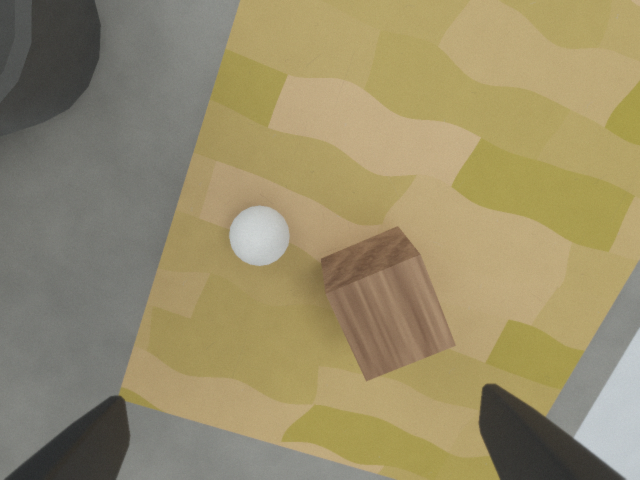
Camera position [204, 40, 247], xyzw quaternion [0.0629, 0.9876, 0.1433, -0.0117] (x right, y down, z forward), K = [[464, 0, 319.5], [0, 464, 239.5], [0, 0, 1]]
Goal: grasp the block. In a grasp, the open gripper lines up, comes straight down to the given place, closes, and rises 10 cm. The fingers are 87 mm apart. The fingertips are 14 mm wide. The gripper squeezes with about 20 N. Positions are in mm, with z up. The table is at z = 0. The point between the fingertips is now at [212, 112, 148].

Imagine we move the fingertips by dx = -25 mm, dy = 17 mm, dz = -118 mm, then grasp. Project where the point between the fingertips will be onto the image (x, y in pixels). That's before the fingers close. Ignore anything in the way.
[357, 284]

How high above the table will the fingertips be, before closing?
31 mm

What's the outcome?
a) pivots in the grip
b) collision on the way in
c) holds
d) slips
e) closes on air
c

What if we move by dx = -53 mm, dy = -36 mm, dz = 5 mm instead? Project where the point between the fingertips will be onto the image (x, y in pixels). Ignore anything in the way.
[528, 252]

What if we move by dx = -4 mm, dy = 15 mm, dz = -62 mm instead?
[319, 340]

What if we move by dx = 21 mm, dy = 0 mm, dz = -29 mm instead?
[235, 360]

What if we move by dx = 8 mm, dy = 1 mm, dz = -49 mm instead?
[283, 329]

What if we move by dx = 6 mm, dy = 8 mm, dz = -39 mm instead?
[291, 358]

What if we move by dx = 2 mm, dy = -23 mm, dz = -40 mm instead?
[289, 269]

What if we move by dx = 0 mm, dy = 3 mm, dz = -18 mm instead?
[307, 381]
